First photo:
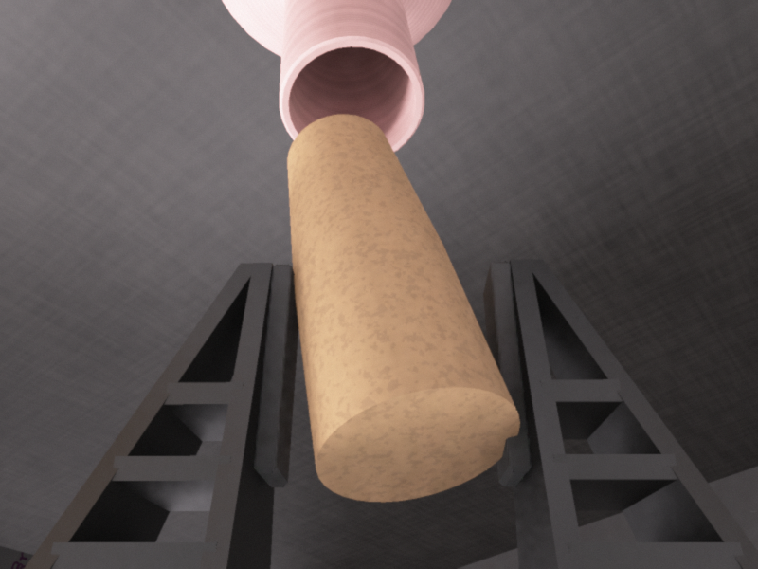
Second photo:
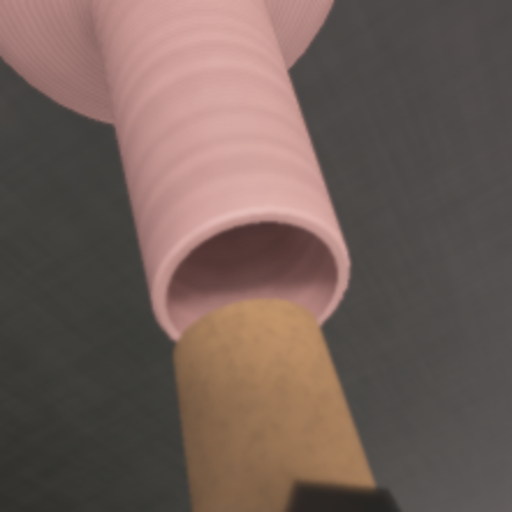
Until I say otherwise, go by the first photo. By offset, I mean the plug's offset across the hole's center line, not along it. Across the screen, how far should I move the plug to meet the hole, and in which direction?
2.4 mm to the right
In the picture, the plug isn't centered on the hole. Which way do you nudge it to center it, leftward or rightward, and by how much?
Rightward, 2.4 mm
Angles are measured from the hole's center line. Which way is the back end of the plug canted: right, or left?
It's canted right.
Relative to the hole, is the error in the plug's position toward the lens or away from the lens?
Away from the lens
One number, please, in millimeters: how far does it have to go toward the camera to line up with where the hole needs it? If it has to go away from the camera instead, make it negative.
+2.8 mm
